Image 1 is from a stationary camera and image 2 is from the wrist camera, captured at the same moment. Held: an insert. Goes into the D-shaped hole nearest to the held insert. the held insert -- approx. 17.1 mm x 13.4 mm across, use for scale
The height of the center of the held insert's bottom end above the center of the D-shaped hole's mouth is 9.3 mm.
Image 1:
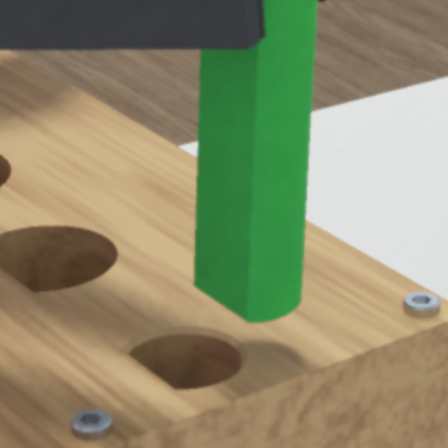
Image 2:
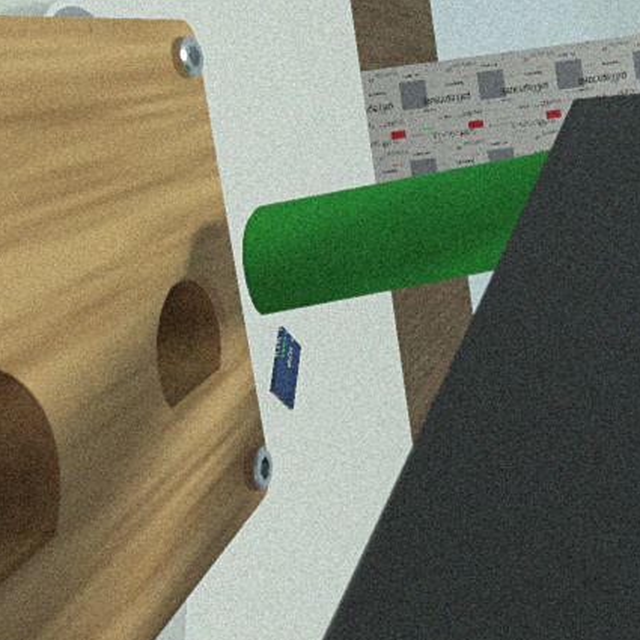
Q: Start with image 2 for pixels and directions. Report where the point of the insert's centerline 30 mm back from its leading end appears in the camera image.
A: [477, 226]

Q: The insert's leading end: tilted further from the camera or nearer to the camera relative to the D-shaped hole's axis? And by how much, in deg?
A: Nearer, 0.6°

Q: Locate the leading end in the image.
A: [267, 266]

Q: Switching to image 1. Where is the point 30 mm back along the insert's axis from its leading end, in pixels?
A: [253, 116]

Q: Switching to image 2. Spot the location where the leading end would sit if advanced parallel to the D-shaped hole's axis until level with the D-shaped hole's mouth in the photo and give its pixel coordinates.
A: [201, 275]

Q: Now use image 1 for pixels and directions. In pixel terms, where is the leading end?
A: [245, 299]

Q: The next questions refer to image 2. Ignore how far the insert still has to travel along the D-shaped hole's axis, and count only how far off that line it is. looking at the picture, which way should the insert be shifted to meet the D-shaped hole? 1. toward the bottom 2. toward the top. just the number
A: 1

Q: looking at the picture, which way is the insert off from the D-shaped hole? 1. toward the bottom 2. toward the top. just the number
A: 2

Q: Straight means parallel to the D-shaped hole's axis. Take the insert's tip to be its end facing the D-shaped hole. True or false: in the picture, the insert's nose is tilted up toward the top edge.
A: False

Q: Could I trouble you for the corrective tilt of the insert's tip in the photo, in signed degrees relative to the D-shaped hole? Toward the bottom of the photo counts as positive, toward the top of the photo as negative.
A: -3.4°

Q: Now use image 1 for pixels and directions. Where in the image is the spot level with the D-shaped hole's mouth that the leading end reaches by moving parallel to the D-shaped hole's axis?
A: [246, 353]

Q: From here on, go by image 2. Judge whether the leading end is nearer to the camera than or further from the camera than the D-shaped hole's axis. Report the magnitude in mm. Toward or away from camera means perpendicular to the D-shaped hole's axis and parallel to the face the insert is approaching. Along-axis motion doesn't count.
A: Further, 2.8 mm

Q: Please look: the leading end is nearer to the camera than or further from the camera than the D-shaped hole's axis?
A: Further

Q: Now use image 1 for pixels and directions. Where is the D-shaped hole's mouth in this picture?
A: [182, 357]

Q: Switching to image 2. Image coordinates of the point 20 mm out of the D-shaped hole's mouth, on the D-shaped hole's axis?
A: [341, 328]

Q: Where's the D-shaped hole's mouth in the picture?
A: [195, 347]

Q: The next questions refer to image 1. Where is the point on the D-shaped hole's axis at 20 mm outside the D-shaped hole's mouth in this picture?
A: [177, 239]

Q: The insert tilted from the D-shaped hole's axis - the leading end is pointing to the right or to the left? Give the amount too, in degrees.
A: Left, 3.4°
